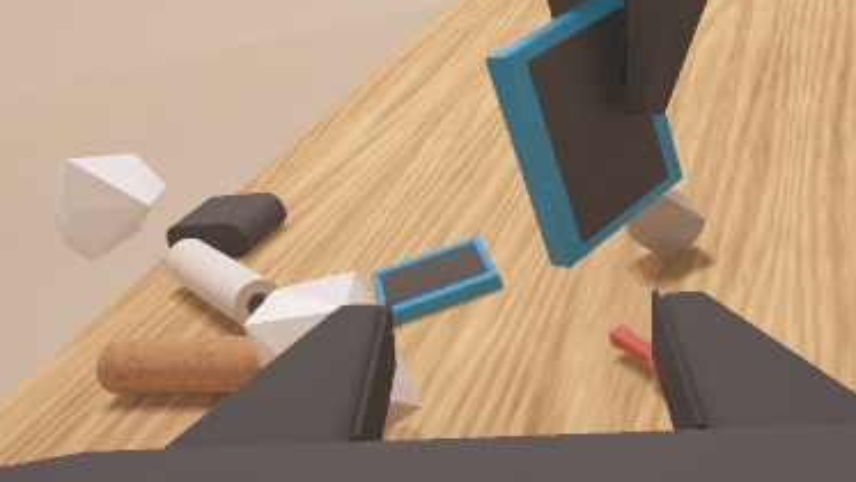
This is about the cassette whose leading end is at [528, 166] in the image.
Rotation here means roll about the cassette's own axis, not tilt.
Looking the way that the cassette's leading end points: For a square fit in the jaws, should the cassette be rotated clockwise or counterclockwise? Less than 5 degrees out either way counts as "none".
none

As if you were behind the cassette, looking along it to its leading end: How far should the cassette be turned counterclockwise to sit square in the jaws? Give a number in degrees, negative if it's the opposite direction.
2
